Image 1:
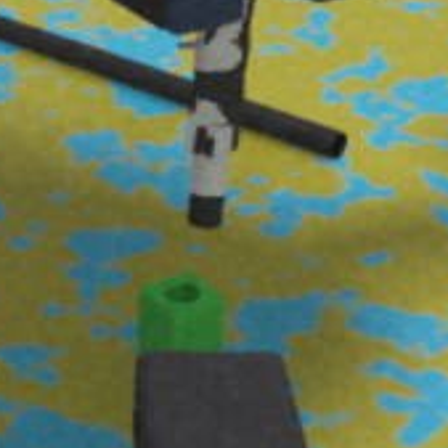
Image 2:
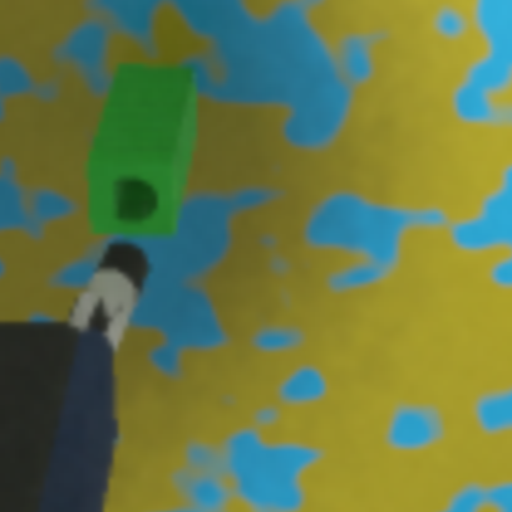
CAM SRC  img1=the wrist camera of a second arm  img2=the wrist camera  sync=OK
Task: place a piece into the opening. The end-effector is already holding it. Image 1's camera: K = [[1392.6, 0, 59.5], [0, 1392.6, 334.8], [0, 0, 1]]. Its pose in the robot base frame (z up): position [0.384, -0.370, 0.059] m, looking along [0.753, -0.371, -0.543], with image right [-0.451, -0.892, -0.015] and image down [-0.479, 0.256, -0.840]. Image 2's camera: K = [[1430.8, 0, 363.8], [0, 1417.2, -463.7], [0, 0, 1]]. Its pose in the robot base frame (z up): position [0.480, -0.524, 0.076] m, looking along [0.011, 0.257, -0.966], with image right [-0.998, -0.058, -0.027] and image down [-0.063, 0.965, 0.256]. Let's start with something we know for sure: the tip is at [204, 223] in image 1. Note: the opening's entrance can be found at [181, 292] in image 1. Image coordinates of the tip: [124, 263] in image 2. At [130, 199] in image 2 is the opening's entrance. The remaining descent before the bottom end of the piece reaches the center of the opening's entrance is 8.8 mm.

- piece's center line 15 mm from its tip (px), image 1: [218, 85]
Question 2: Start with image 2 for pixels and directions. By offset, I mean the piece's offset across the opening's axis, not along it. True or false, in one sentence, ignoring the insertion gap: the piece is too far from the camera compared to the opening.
False, it is not too far from the camera.
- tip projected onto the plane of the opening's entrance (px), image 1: [201, 293]
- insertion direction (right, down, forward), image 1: [0.01, 0.84, 0.54]
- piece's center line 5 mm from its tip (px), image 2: [104, 306]
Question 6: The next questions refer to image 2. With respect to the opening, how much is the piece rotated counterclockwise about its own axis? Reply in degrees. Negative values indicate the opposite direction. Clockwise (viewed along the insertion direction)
0
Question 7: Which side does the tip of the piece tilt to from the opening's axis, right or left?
right
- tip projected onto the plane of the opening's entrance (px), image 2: [145, 182]
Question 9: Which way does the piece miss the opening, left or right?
right
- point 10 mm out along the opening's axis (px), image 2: [106, 294]
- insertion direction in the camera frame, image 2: [0.03, -0.26, 0.97]
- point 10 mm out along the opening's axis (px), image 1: [185, 212]
